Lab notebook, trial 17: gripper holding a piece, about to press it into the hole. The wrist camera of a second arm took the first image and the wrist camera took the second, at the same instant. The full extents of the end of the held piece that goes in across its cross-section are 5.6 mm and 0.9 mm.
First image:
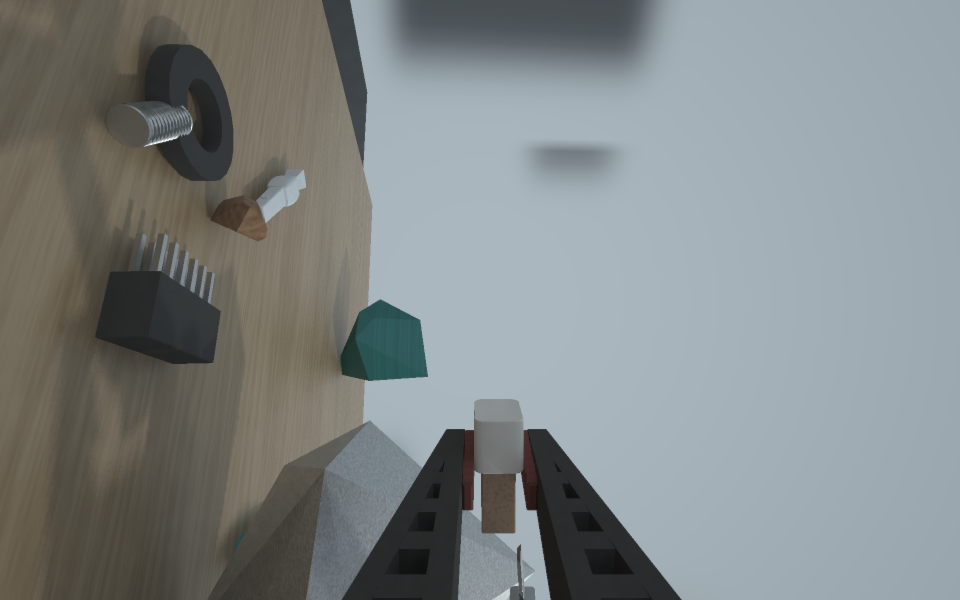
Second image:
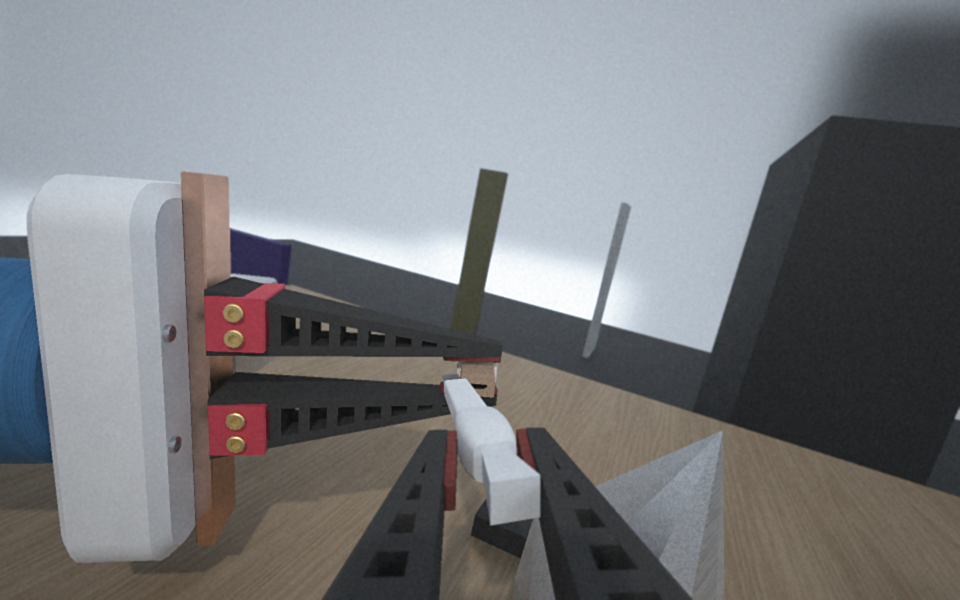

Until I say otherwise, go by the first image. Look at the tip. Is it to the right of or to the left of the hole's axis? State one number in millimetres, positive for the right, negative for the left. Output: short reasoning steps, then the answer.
Tip at (518, 553), hole at (497, 517)
Gap along the axis ≈ 1.7 mm
Pushed straight in, it lands at (518, 545)
Its miss has a component of 21.7 px to the right
Scale that way ≈ 4.86 px/mm
Offset = 21.7 / 4.86 = 4.5 mm
So: 4.5
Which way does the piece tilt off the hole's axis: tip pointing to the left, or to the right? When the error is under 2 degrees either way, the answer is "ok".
left
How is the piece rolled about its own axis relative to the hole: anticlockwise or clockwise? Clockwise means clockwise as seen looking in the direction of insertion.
anticlockwise
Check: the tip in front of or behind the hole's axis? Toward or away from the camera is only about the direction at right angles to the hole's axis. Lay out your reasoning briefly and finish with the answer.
The first image: tip at (518, 553), hole at (497, 517)
The second image: tip at (449, 375), hole at (477, 386)
Let g be the gap along the axis, d the offset away from the first image's camera, and s the offset to the right in the first image
s ≈ 4.5 mm
In the first image it looks 6.3 mm out along the axis: 0.86 g - 0.51 d + 0.01 s = 6.3
In the second image it looks -9.1 mm across the axis (right is positive): 1.0 d + 0.08 s = -9.1
Solving: g = 1.7 mm, d = -9.5 mm
So: in front
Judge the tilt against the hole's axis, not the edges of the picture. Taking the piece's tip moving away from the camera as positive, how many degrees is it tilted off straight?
-11°
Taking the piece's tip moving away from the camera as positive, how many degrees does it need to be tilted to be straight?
11°
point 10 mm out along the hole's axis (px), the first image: (497, 560)
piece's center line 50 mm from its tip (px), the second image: (485, 443)
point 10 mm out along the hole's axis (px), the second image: (478, 399)
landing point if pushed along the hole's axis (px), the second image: (449, 373)
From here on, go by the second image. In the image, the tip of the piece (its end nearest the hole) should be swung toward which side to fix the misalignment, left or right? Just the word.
right
